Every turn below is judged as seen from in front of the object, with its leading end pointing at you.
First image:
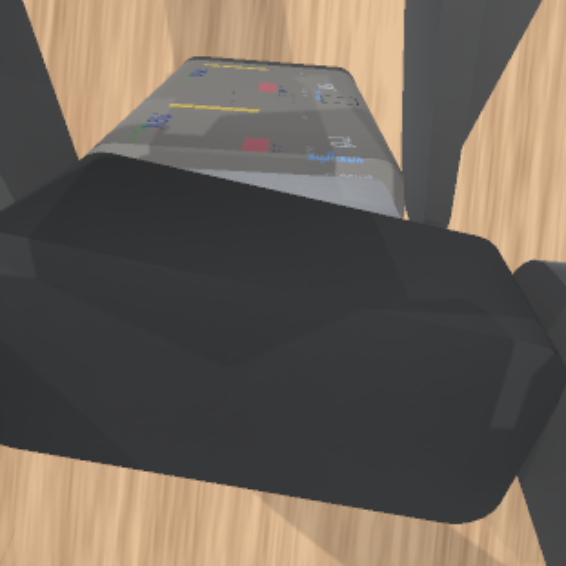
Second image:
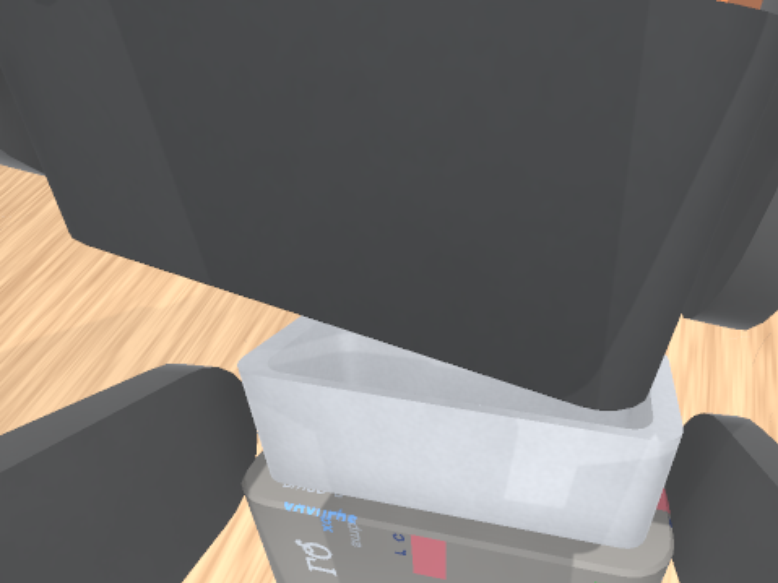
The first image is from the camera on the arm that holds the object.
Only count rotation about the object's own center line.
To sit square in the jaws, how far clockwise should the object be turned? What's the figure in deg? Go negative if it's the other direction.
8.3
